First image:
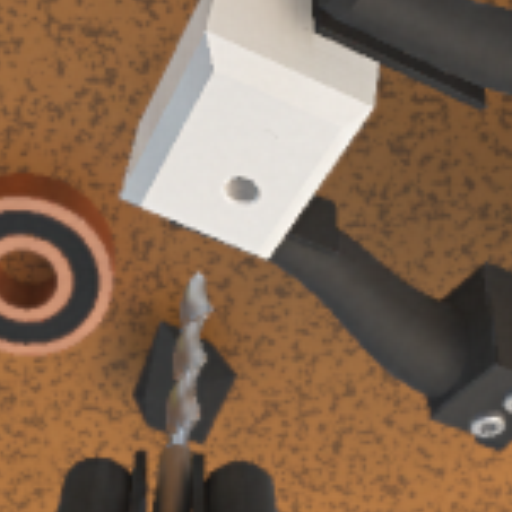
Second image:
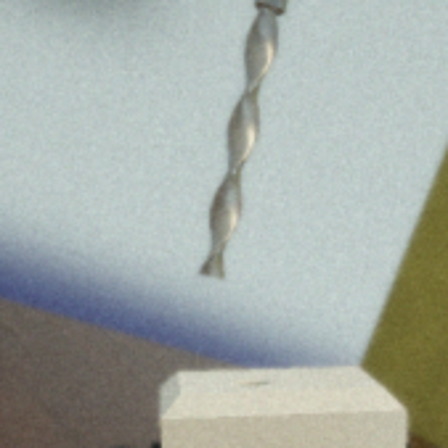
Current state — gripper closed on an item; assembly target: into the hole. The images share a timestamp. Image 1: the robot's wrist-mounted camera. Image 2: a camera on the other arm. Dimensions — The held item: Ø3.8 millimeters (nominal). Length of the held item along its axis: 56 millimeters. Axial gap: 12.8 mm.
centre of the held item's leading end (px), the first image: (198, 286)
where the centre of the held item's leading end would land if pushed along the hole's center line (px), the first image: (214, 209)
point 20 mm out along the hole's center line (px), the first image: (216, 315)
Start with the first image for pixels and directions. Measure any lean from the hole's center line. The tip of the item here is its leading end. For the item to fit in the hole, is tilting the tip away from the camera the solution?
No
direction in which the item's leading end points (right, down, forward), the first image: [0.06, -0.69, 0.72]
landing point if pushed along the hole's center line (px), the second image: (215, 381)
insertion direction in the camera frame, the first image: [0.15, -0.83, 0.53]
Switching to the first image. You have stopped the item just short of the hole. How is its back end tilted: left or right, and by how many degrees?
Right, 2.9°
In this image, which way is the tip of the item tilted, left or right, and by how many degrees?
Left, 2.9 degrees
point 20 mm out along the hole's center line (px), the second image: (247, 214)
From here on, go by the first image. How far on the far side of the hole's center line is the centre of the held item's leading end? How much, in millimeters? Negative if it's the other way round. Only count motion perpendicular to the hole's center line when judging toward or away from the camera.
4
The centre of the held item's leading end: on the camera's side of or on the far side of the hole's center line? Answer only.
far side
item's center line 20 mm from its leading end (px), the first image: (185, 391)
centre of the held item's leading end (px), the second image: (211, 277)
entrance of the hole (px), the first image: (240, 191)
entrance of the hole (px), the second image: (252, 382)
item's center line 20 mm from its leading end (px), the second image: (248, 107)
